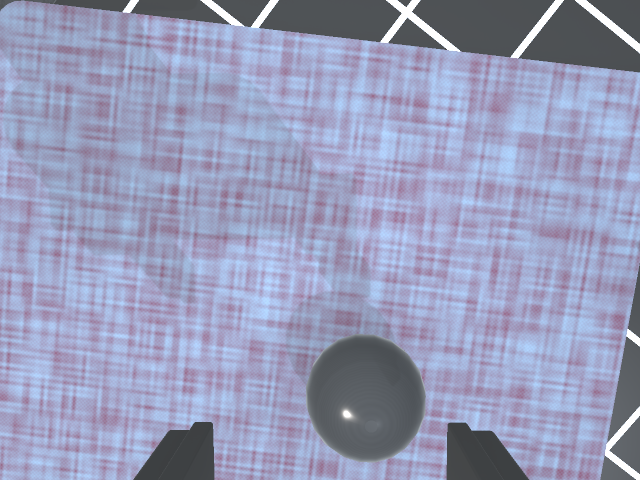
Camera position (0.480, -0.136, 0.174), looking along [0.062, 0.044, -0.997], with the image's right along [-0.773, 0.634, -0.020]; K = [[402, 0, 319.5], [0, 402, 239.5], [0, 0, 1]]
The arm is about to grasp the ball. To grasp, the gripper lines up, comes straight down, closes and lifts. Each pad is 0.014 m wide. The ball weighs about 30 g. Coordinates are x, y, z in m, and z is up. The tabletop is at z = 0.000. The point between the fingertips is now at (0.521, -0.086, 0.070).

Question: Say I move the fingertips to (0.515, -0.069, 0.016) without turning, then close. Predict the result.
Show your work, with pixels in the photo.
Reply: Open fingertips: (288, 394) and (444, 394)
Their height above the table: 0.016 m
Way in: clear.
The fingers overlap it by 0.029 m from their tips.
Width at the pads: 0.045 m
Once gripped, the pads press on it head-on.
Weight: about 30 g
Center of mass: (364, 394), 0.003 m horizontally from the middle of where it's gripped
The pads can hold that.
Answer: It's held firmly, and lifts cleanly.
